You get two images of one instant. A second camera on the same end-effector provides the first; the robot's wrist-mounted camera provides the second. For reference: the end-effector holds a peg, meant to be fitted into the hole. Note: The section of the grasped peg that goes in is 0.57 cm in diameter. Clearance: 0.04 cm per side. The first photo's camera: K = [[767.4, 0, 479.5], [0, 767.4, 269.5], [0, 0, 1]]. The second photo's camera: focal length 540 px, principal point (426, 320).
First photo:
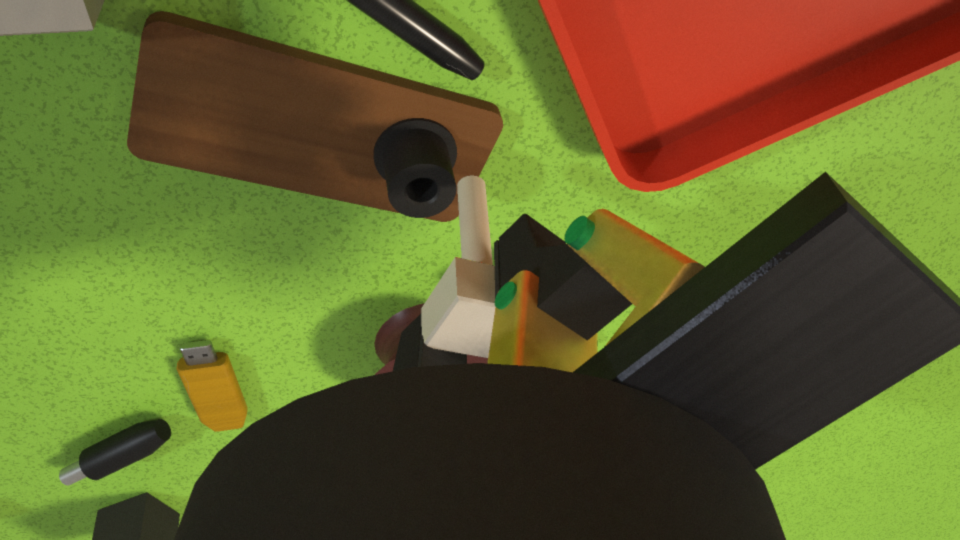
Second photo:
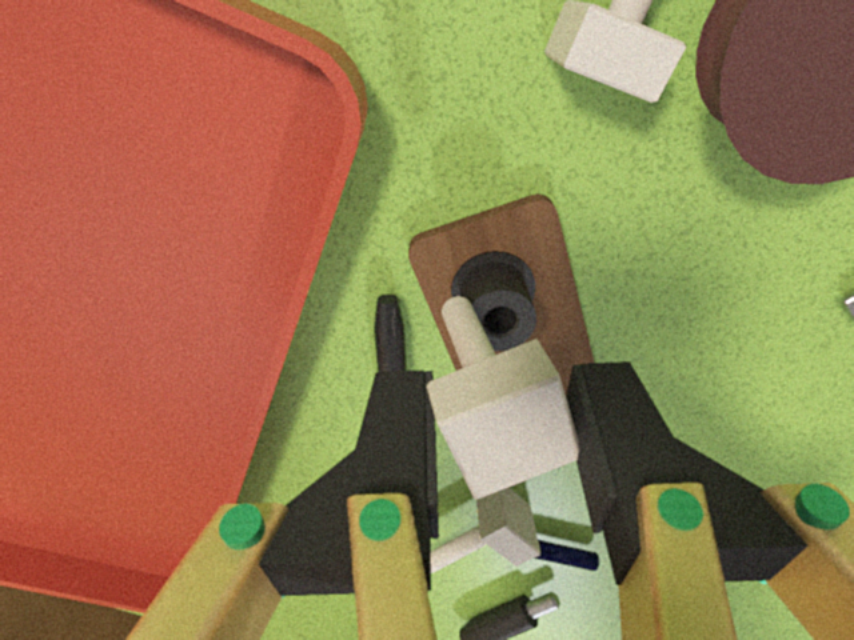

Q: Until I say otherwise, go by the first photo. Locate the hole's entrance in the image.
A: (422, 191)
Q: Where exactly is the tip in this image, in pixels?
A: (471, 185)
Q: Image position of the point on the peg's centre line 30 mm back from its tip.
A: (480, 307)
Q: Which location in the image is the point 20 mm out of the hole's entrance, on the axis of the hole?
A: (434, 257)
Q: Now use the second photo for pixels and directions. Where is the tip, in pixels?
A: (456, 310)
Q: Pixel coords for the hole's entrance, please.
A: (500, 322)
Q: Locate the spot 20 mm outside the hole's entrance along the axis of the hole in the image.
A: (514, 386)
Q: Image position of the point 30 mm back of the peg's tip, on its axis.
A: (503, 416)
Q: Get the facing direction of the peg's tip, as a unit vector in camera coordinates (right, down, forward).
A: [-0.17, -0.52, 0.84]
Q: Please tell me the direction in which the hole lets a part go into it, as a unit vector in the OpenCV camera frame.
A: [0.00, -0.54, 0.84]
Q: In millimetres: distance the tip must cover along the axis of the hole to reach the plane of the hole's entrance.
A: 3.5 mm
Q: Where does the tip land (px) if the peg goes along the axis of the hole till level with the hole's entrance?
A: (455, 300)
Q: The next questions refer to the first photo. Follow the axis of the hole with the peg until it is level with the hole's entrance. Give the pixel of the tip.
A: (468, 174)
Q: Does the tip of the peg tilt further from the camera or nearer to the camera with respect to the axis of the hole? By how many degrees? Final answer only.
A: Nearer, 7 degrees
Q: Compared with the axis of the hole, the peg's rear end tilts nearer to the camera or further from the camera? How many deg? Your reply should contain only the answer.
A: Further, 7 degrees
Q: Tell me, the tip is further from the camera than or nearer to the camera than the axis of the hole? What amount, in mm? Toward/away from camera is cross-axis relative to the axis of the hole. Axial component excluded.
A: Nearer, 1.8 mm
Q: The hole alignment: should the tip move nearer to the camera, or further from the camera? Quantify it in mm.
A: Further, 1.8 mm
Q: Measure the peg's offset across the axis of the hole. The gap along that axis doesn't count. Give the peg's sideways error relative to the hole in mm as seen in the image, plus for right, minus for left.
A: +10.1 mm
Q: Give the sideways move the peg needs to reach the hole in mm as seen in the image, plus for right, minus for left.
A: -10.1 mm
